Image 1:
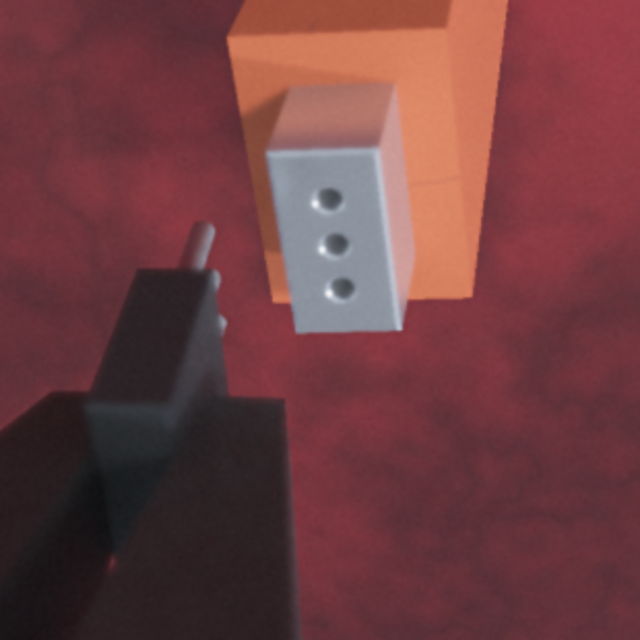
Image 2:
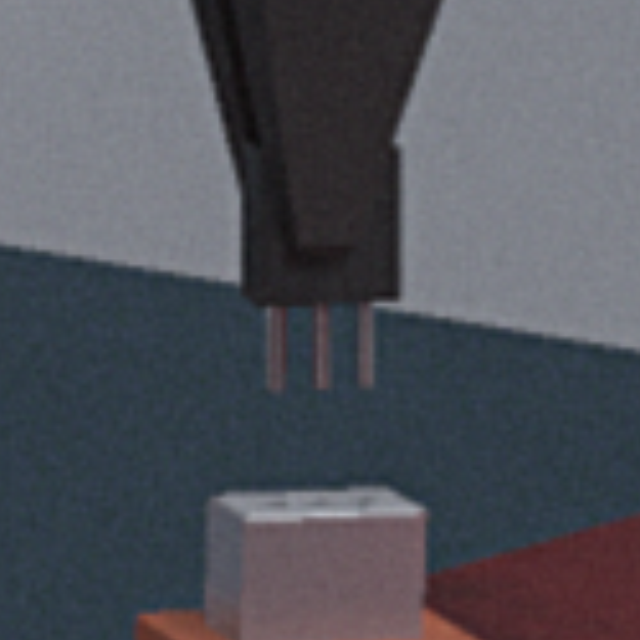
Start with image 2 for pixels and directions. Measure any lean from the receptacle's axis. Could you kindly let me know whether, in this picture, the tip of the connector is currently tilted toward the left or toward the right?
The tip is tilted toward the right.
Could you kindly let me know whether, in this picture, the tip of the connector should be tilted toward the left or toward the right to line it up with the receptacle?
The tip should be tilted toward the left.
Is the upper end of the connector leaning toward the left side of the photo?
Yes
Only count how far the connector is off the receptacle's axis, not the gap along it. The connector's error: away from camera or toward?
Away from the camera.
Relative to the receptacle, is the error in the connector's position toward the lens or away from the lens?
Away from the lens
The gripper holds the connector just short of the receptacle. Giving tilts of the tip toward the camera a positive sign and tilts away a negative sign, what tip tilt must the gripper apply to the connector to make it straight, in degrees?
+2.1°
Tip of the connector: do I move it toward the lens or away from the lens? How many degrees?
Toward the lens, 2.1°
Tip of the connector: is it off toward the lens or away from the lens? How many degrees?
Away from the lens, 2.1°
